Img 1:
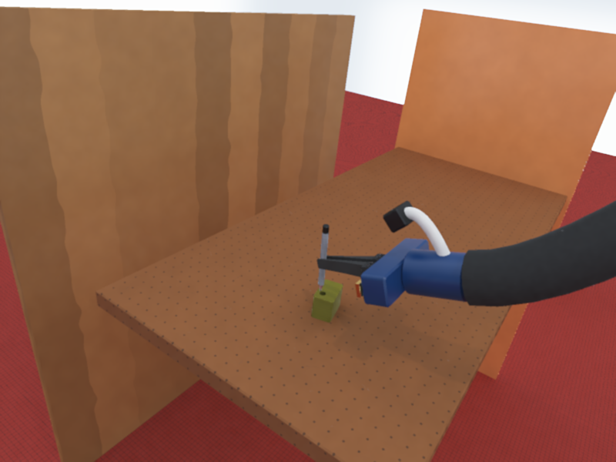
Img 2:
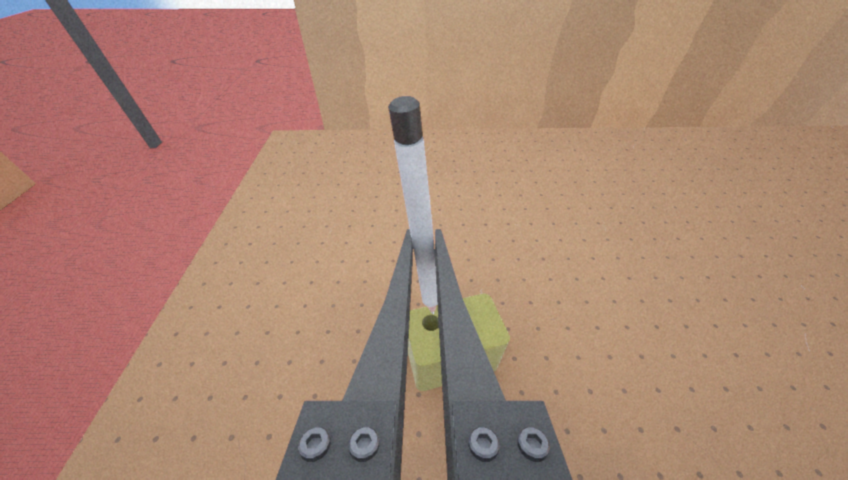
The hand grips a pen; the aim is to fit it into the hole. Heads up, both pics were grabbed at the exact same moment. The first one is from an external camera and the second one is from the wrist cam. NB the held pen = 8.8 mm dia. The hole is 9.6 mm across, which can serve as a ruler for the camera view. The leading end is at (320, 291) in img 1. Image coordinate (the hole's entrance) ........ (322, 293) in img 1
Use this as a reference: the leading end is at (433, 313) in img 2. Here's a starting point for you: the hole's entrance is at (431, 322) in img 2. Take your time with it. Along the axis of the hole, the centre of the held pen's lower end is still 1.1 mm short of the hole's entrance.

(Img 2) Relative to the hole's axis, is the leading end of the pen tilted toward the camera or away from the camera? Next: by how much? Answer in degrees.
0°

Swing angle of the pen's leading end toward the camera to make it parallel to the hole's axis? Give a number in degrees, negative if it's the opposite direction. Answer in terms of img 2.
0

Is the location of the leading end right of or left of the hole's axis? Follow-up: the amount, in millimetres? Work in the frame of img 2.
Right, 0.9 mm

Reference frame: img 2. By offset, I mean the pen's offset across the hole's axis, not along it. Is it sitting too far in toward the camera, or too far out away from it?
Too far out away from it

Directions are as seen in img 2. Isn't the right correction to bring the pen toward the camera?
Yes

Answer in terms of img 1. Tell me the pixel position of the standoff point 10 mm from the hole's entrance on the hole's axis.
(323, 287)

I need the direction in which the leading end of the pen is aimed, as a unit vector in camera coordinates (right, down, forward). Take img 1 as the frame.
[-0.05, 0.84, 0.55]

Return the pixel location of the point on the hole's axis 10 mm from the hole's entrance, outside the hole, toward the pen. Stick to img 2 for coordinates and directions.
(431, 312)

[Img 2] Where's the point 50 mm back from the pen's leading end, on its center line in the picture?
(424, 252)

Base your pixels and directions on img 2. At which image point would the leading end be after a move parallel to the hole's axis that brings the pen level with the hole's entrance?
(432, 314)

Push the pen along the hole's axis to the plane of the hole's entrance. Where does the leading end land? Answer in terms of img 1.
(320, 291)

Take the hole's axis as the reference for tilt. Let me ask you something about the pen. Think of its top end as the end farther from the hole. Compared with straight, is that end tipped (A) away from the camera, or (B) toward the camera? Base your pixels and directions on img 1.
B
